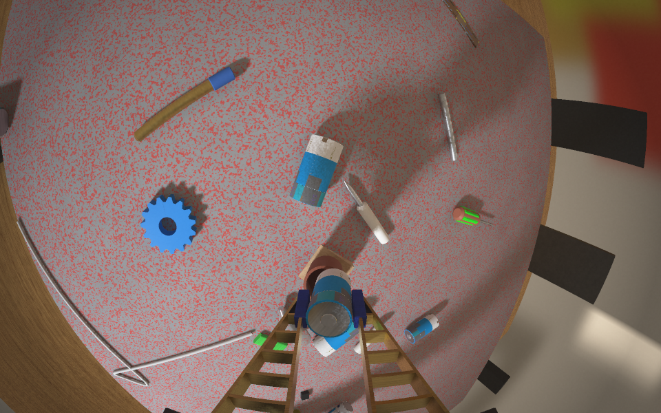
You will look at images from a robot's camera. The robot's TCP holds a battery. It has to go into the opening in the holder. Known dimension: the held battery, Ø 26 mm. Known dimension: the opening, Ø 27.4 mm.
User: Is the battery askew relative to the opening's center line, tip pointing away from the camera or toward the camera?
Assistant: toward

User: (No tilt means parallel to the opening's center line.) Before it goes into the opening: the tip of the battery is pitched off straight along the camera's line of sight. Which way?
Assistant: Toward the lens

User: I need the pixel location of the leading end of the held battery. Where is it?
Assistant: (333, 284)

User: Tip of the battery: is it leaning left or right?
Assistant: Right.

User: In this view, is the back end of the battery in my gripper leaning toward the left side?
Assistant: Yes

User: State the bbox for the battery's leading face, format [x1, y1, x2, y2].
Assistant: [316, 268, 351, 299]

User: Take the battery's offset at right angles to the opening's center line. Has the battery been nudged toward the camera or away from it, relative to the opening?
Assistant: Toward it

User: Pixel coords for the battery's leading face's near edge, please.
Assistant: (334, 268)

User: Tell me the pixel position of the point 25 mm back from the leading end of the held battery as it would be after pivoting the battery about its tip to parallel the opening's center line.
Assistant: (333, 295)

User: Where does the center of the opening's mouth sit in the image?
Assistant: (324, 285)

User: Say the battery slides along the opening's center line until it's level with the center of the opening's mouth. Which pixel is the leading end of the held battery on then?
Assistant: (333, 283)

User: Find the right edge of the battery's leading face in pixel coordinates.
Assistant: (350, 285)

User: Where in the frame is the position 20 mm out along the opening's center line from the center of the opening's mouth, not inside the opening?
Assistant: (323, 294)
